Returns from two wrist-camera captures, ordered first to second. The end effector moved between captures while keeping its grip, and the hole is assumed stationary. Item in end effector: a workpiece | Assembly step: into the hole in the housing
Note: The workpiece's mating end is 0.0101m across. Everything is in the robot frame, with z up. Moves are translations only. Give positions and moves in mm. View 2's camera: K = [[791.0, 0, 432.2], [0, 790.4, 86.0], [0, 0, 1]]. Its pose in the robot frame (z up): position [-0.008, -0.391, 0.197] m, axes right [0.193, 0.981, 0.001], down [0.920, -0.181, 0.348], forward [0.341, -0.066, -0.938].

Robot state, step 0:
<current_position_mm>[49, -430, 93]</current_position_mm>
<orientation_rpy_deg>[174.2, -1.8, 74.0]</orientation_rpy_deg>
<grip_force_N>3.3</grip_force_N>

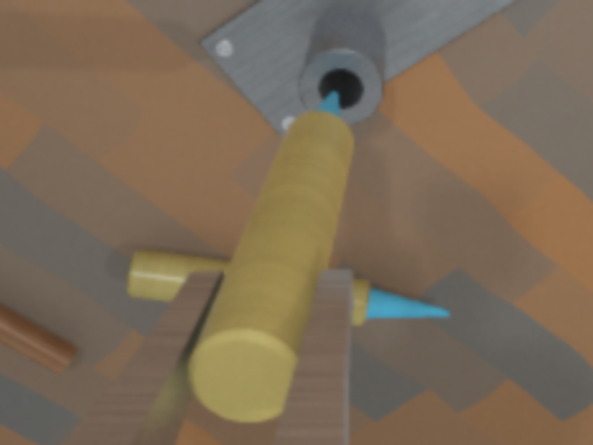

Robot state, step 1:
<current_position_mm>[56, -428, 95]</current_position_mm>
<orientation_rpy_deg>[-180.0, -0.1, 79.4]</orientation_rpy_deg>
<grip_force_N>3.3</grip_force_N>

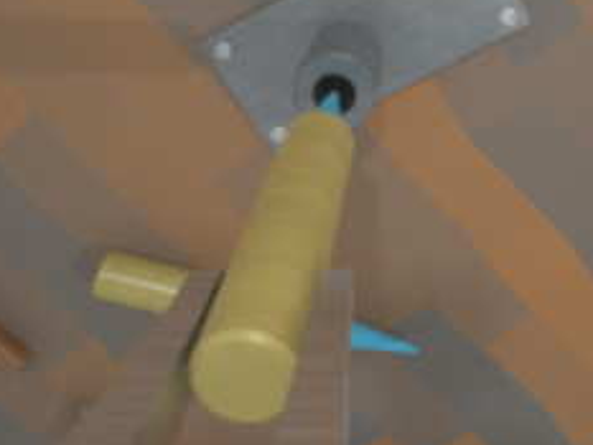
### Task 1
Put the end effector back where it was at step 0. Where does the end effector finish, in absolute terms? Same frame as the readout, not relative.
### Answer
[49, -430, 93]

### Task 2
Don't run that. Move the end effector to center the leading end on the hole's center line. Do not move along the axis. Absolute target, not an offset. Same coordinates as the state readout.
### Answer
[56, -428, 95]

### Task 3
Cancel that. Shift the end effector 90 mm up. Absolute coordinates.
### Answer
[56, -428, 185]
